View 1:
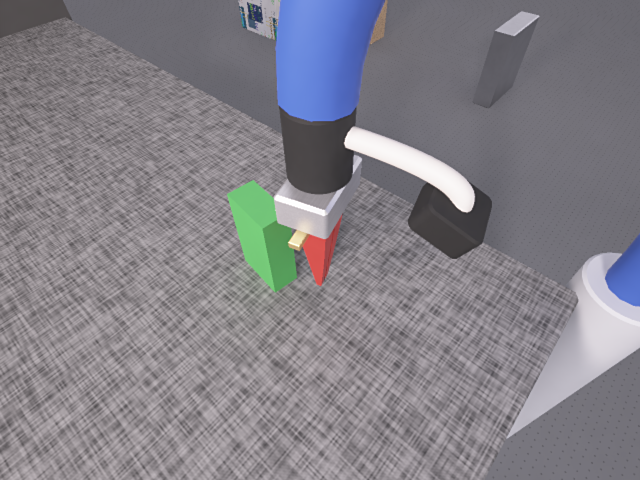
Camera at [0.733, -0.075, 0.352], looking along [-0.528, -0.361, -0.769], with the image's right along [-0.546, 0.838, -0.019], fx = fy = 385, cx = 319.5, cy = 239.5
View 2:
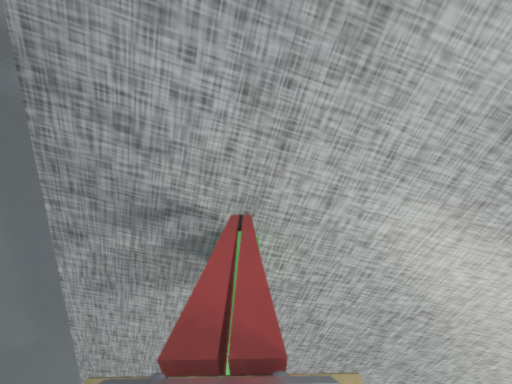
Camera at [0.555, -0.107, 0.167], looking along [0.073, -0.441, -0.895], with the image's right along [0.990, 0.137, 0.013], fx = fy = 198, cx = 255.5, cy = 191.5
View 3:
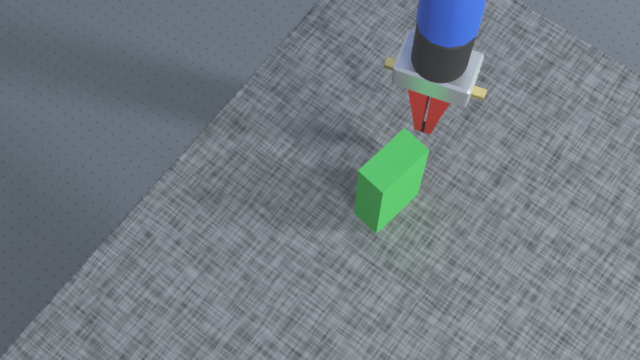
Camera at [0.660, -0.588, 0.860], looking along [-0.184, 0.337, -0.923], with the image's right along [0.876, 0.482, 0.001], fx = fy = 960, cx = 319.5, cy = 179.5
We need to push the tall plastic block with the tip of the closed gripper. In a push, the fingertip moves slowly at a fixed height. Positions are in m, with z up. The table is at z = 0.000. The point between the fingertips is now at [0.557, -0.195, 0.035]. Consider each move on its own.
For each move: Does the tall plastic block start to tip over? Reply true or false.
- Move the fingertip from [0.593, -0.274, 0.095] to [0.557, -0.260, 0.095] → true
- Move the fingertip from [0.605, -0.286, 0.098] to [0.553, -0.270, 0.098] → true
